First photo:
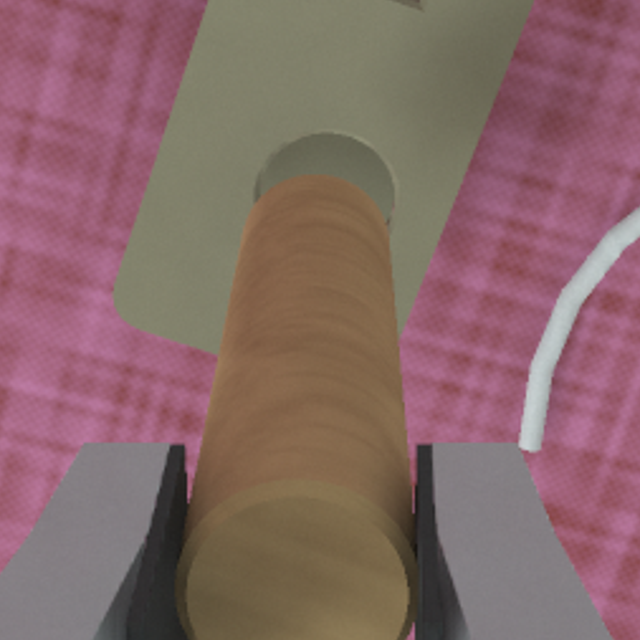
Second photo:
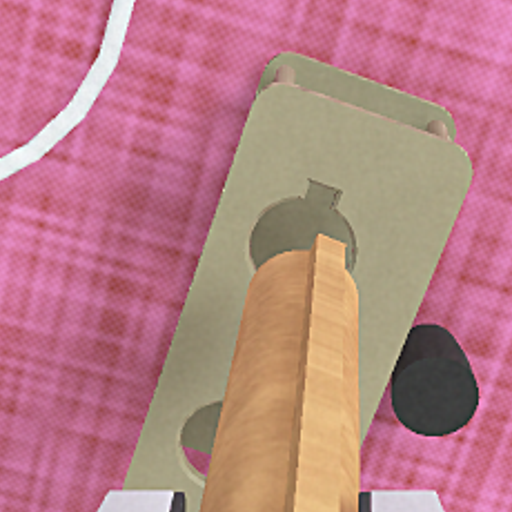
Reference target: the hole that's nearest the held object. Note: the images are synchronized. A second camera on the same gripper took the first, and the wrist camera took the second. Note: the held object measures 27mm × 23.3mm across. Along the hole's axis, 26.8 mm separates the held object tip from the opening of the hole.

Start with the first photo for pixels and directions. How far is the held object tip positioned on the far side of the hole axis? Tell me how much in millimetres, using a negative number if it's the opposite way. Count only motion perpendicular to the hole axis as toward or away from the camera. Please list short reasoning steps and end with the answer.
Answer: The first photo: leading end at [315, 242], hole at [327, 199]
The second photo: leading end at [302, 300], hole at [300, 250]
Let g be the gap along the axis, d the offset away from the first photo's camera, and s the offset to the right in the first photo
s ≈ -1.4 mm
In the first photo it looks 6.9 mm out along the axis: 0.32 g + 0.95 d + 0.01 s = 6.9
In the second photo it looks 10.2 mm out along the axis: 0.31 g - 0.95 d + 0.01 s = 10.2
Solving: g = 27.2 mm, d = -1.9 mm
=> -1.9

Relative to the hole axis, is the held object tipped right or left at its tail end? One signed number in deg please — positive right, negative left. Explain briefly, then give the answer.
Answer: Leading end at [315, 242]
50 mm back along its center line: [309, 362]
If it were straight, that would be at [304, 377]
The difference has a component of 4.1 px right
At about 7.78 px/mm, that's 4.1 / 7.78 = 0.5 mm
Its tail end leans asin(0.5 / 50) = 1° that way, so its leading end points left
=> 1

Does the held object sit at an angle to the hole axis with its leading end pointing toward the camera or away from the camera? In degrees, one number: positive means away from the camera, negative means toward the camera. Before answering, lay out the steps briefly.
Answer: If it were straight, the held object would be seen about 20° from end-on
It's seen about 18° from end-on
Its tail end leans 20 - 18 = 2° toward the camera, so its leading end points away from the camera
=> 2

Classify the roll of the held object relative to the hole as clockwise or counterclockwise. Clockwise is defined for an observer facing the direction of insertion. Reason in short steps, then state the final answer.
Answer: Across its leading end, its midline runs from [255, 218] to [375, 266]
Matched to the hole, that would run from [253, 221] to [377, 263]
So it's rolled about 3° clockwise
=> clockwise

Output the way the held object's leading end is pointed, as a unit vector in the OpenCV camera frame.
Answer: [-0.02, -0.29, 0.96]

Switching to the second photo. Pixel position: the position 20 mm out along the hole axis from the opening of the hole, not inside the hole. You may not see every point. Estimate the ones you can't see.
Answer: [297, 280]

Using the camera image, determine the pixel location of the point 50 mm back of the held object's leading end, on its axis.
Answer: [290, 415]

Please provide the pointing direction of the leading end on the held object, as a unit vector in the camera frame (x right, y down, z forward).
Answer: [0.02, -0.40, 0.92]

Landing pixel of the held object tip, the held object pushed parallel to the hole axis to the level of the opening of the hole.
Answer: [305, 259]

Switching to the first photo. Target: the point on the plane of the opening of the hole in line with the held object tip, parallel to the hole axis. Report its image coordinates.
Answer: [320, 189]

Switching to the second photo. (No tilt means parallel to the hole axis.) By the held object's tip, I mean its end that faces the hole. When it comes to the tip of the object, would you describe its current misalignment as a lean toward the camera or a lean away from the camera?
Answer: Toward

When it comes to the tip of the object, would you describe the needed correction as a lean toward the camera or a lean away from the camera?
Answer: Away

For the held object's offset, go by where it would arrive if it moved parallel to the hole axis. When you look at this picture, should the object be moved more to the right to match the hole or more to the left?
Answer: left

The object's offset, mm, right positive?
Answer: 1.4 mm
